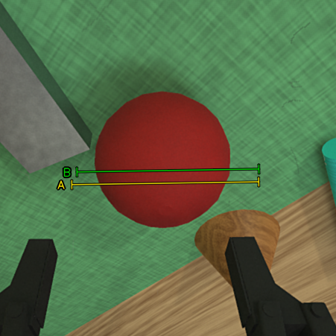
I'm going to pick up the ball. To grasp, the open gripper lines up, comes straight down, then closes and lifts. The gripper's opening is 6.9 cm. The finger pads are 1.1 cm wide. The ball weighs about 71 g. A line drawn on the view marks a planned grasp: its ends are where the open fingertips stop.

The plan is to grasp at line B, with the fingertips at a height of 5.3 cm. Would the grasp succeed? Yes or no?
No
